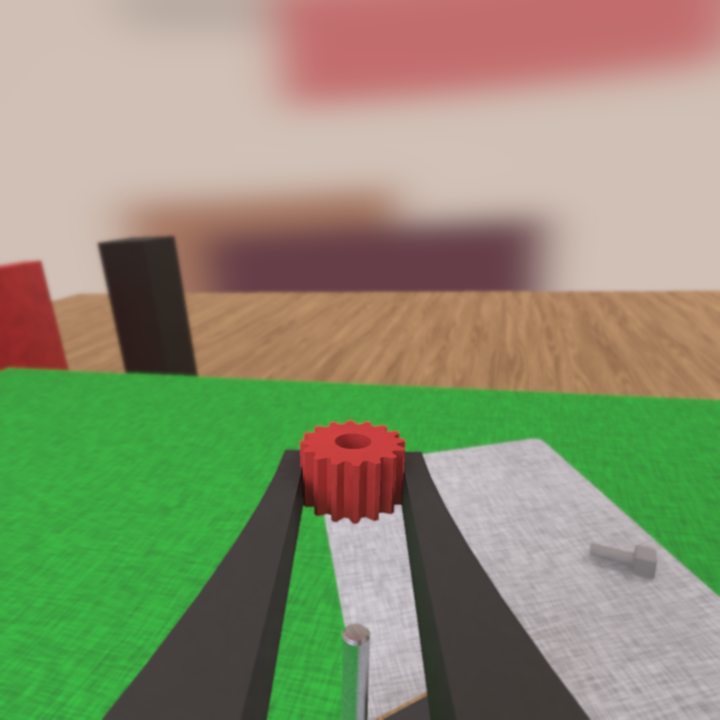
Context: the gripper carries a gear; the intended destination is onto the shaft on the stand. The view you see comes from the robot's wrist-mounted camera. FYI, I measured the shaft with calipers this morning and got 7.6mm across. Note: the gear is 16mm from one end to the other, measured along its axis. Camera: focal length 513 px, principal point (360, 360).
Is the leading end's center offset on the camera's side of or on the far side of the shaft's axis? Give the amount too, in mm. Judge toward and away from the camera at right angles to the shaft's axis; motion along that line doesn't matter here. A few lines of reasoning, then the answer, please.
Leading end at (352, 494), shaft at (356, 632)
Gap along the axis ≈ 31.5 mm
Pushed straight on, it lands at (350, 587)
Its miss has a component of 44.4 px away from the camera
Scale that way ≈ 2.6 px/mm
Offset = 44.4 / 2.6 = 17.1 mm
Final answer: Far side, 17.1 mm
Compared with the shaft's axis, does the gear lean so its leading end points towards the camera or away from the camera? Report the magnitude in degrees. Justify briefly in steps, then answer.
If it were straight, the gear would be seen about 59° from end-on
It's seen about 59° from end-on
Its tail end leans 59 - 59 = 0°
Final answer: 0 deg
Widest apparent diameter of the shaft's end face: 22 px
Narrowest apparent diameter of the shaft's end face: 17 px
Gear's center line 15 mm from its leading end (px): (352, 445)
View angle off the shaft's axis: 46 deg
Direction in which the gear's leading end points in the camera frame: [-0.02, 0.96, 0.27]
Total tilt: 0 deg
